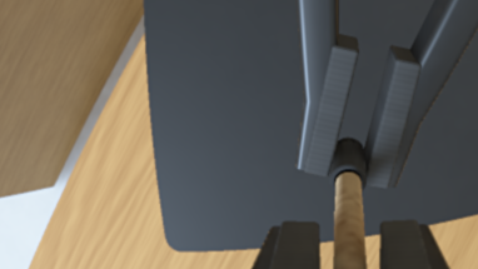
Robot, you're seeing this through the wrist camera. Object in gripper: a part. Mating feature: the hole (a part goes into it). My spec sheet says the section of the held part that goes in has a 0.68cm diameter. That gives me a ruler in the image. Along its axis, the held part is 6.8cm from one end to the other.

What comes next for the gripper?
It's lined up and straight, so slide it straight in.
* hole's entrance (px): (348, 181)
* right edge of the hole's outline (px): (362, 181)
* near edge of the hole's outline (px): (348, 168)
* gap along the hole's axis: 1.5 mm
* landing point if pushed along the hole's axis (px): (348, 181)
